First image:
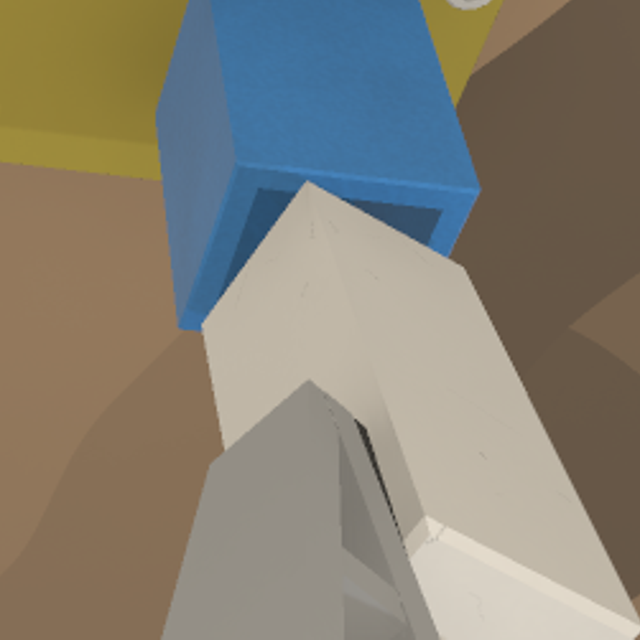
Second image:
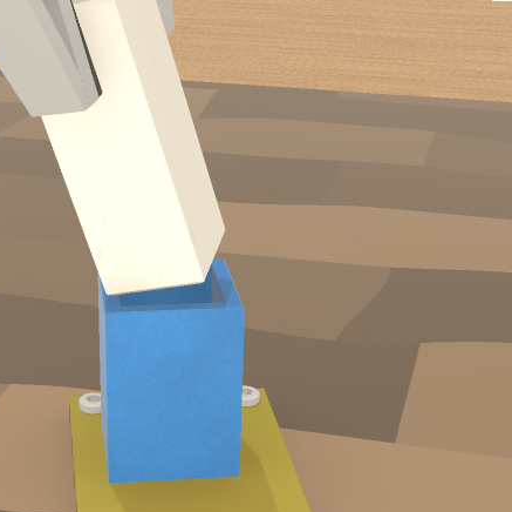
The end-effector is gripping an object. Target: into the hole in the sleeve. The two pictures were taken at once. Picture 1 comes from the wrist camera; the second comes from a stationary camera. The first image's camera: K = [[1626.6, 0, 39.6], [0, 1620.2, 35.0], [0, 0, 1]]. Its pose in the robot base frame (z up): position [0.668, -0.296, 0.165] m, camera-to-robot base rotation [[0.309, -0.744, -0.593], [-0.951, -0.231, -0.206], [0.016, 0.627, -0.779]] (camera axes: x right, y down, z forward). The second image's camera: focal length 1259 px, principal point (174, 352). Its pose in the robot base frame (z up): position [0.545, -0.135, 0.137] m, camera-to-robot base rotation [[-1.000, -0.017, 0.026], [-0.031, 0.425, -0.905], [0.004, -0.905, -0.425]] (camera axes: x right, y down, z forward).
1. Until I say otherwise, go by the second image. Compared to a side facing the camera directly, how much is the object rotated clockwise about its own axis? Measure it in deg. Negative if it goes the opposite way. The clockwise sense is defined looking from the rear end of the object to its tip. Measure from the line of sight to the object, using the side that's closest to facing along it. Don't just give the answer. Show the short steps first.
Across its tip, its midline runs from (125, 271) to (212, 258)
Square to the camera, that would run from (123, 280) to (212, 250)
So it's rolled about 22° clockwise
Answer: 22
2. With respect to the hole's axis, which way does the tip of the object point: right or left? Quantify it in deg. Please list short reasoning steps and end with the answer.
Tip at (168, 265)
50 mm back along its center line: (88, 24)
If it were straight, that would be at (168, 6)
The difference has a component of 80.2 px left
At about 5.56 px/mm, that's 80.2 / 5.56 = 14.4 mm
Its rear end leans asin(14.4 / 50) = 17° that way, so its tip points right
Answer: right, 17°
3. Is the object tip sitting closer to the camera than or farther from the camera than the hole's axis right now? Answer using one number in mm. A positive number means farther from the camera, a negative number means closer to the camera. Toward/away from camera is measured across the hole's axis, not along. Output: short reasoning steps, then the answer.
The second image: tip at (168, 265), hole at (168, 284)
The first image: tip at (330, 292), hole at (324, 264)
Let g be the gap along the axis, d the offset away from the second image's camera, and s the offset to the right in the second image
s ≈ 0.0 mm
In the second image it looks 3.8 mm out along the axis: 0.93 g + 0.38 d = 3.8
In the first image it looks 0.0 mm across the axis (right is positive): 0.86 d - 0.5 s = 0.0
Solving: g = 4.1 mm, d = 0.0 mm
Answer: 0.0
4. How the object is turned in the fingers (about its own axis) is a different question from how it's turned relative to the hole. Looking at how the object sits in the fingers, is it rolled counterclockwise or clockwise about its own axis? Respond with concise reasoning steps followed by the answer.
Across its tip, its midline runs from (125, 271) to (212, 258)
Square in the fingers, that would run from (128, 266) to (209, 263)
So it's rolled about 12° counterclockwise
Answer: counterclockwise
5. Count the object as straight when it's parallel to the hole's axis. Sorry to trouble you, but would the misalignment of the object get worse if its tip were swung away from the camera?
Yes
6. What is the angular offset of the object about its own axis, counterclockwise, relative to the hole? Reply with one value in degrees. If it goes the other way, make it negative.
-21
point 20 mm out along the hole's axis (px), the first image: (354, 411)
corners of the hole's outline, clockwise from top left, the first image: (258, 187), (443, 209), (385, 334), (211, 316)
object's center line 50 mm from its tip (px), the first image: (438, 613)
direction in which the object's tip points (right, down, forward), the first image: [0.00, -0.36, 0.93]
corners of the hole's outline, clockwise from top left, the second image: (113, 267), (211, 264), (226, 302), (120, 306)
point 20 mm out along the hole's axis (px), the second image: (168, 187)
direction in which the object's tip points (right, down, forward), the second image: [0.28, 0.82, 0.49]
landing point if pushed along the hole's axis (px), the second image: (168, 284)
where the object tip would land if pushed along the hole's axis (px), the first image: (324, 264)
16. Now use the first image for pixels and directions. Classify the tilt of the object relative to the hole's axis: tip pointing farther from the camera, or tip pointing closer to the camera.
farther
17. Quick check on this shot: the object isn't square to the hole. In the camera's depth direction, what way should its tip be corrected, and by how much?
Toward the camera, 17°
